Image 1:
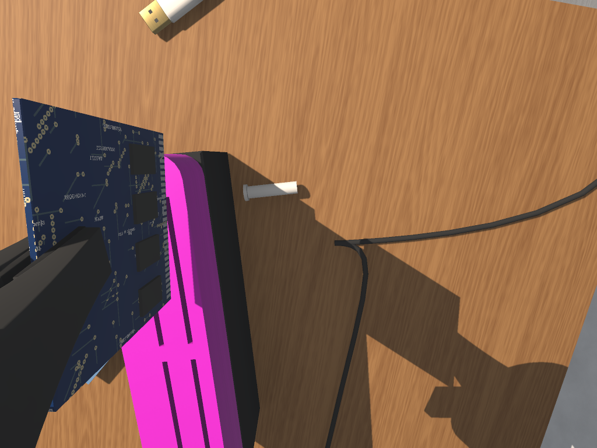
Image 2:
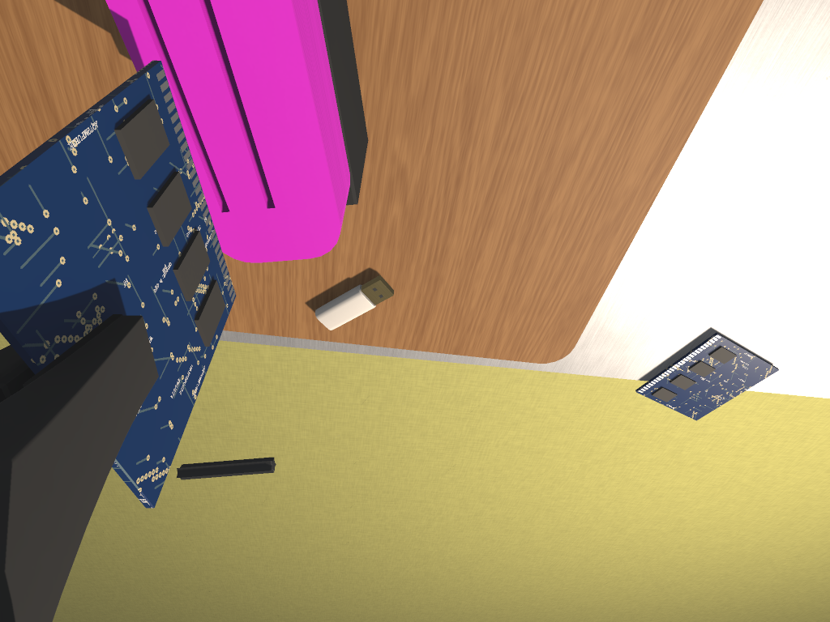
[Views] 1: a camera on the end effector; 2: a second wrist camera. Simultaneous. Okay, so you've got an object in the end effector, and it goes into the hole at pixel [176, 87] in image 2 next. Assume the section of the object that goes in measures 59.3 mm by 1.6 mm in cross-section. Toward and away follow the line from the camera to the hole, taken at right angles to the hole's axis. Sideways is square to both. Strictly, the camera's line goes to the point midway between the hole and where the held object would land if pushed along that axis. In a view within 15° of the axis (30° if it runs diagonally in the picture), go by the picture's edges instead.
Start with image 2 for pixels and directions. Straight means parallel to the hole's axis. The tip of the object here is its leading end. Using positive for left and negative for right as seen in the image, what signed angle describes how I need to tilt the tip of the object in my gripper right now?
-2°

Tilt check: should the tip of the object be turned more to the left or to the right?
right

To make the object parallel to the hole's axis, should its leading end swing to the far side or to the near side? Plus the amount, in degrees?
1 deg to the far side

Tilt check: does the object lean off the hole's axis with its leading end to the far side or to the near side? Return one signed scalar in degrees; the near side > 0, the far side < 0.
1

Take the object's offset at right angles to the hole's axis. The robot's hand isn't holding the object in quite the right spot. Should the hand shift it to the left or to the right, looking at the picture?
It should shift it to the left.

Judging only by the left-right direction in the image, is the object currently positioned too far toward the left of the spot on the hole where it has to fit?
No

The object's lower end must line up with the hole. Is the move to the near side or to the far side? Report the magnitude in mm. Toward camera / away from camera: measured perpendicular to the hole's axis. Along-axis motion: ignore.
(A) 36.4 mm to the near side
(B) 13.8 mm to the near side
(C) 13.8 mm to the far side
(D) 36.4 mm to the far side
B

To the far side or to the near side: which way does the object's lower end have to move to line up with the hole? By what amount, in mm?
13.8 mm to the near side

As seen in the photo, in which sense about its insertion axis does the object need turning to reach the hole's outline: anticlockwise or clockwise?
anticlockwise
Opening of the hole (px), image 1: (178, 273)
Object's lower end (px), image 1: (165, 219)
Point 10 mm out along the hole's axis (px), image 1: (169, 283)
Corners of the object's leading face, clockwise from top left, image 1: (158, 136), (163, 136), (171, 296), (166, 296)
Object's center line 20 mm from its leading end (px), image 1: (138, 229)
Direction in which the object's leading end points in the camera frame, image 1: [0.02, -0.16, 0.99]
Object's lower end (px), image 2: (202, 199)
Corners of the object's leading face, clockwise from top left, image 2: (154, 65), (163, 65), (235, 292), (229, 292)
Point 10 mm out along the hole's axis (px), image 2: (157, 102)
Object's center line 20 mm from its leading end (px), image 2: (172, 249)
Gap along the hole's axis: 6.7 mm
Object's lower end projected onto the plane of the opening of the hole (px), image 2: (211, 186)
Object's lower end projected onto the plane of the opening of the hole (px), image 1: (172, 216)

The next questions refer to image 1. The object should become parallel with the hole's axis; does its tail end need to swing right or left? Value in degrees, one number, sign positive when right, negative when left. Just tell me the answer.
1

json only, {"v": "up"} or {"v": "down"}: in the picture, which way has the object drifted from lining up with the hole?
{"v": "up"}

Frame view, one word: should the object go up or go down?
down
